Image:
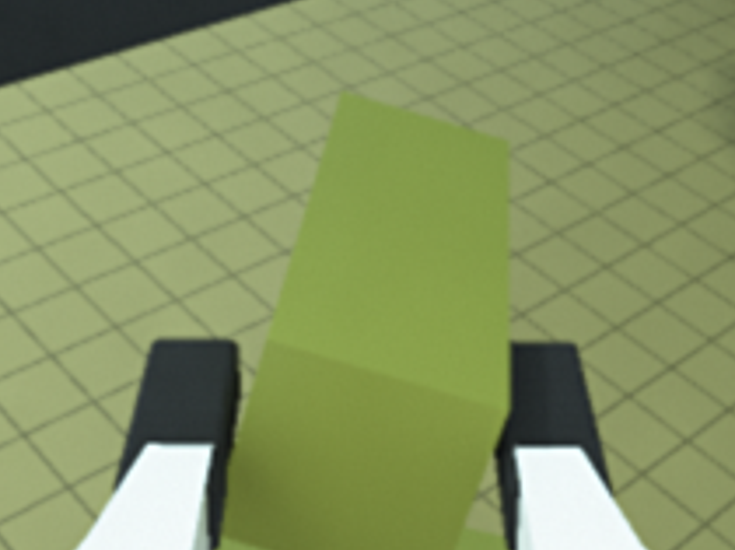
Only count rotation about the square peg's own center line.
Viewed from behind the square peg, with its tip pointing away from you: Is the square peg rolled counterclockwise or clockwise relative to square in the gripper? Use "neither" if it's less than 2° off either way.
Clockwise

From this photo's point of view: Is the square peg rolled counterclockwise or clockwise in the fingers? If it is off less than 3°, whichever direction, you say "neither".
Clockwise

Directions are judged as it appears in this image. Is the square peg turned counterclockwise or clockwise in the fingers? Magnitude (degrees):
15° clockwise
